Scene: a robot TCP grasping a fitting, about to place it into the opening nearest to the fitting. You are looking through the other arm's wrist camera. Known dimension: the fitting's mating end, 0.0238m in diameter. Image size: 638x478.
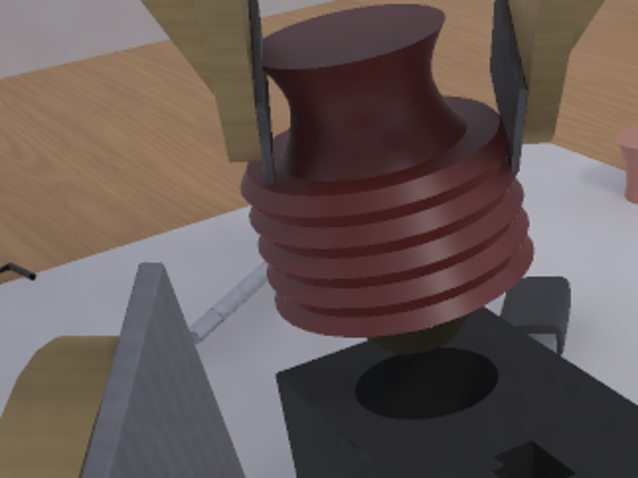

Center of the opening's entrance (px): (426, 381)
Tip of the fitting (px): (420, 333)
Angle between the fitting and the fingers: 30°
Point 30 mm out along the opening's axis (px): (402, 215)
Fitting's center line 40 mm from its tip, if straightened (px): (384, 89)
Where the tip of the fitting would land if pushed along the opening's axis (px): (428, 393)
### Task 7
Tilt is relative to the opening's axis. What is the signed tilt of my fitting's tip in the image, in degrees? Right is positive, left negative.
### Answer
5°
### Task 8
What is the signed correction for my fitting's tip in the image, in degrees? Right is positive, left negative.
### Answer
-5°
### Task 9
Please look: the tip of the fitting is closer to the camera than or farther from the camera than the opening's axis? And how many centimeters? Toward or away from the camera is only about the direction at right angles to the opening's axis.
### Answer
Closer, 0.38 cm
